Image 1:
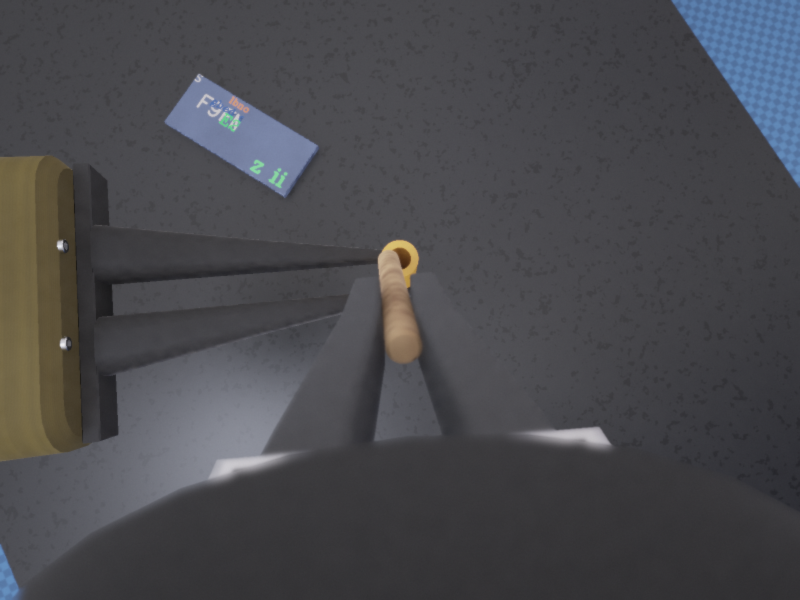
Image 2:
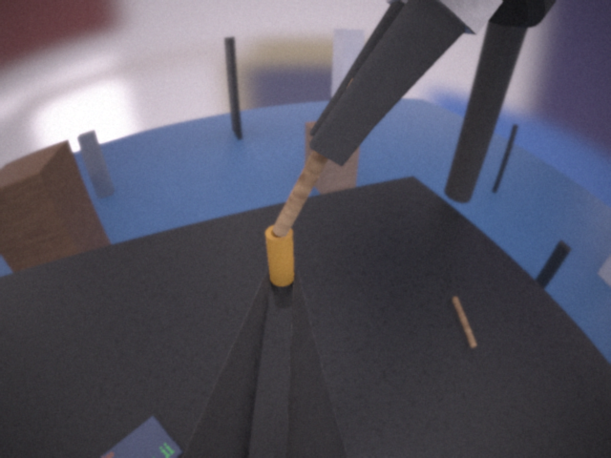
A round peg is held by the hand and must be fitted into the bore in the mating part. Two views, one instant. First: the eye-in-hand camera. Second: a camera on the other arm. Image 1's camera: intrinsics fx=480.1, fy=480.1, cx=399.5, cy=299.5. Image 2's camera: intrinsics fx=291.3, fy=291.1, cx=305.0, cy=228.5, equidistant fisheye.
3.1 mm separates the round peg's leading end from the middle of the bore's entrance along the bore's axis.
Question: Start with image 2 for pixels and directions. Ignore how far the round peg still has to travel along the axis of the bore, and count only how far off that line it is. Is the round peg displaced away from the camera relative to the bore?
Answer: No
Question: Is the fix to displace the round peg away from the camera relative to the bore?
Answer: Yes
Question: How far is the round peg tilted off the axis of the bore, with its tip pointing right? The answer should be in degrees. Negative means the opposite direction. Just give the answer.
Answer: -25
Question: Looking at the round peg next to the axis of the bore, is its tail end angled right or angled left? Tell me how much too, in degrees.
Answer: right, 25 degrees
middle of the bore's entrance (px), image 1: (399, 258)
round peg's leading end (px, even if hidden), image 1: (388, 259)
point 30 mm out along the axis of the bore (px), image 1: (400, 237)
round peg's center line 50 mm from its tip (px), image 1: (396, 304)
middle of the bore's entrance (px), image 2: (279, 232)
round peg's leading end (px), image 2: (279, 232)
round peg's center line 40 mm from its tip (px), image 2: (316, 162)
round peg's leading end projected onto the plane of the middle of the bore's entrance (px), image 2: (279, 237)
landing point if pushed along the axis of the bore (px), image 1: (388, 261)
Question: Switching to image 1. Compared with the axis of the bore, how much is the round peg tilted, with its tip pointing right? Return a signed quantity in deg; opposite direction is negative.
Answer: -3
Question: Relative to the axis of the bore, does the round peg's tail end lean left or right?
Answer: right
